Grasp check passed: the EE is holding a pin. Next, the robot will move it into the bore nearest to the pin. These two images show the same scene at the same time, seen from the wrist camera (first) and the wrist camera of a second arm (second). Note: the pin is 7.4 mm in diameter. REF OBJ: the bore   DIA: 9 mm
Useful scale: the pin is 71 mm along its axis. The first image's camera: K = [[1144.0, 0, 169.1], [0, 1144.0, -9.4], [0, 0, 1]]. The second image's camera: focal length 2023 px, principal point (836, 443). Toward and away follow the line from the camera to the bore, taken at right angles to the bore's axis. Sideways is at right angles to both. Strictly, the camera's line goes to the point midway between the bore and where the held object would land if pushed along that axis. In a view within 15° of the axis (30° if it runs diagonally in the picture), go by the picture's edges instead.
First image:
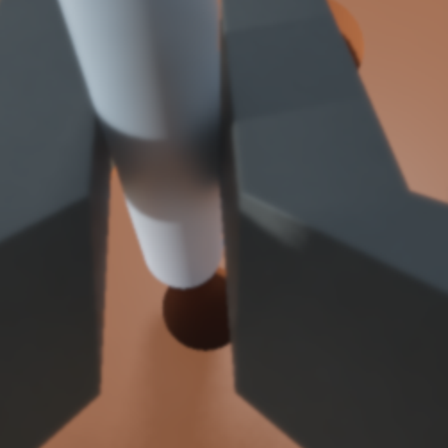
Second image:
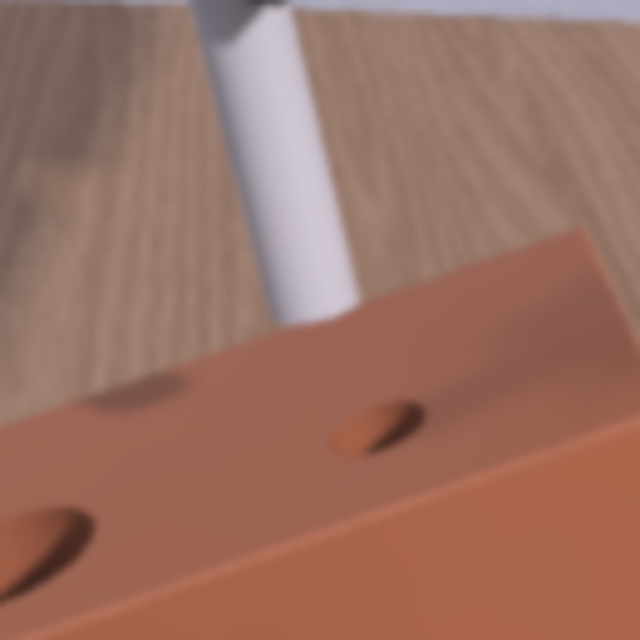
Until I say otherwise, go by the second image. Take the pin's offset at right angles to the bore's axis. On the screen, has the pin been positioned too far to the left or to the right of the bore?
It has been positioned too far to the left.
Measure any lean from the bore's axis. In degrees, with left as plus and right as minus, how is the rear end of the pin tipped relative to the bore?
-8°
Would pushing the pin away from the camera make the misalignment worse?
No
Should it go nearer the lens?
No
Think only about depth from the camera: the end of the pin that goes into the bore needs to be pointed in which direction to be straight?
Away from the camera
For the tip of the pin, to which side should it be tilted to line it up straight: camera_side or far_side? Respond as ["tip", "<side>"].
["tip", "far_side"]
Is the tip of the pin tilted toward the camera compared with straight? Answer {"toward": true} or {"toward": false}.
{"toward": true}
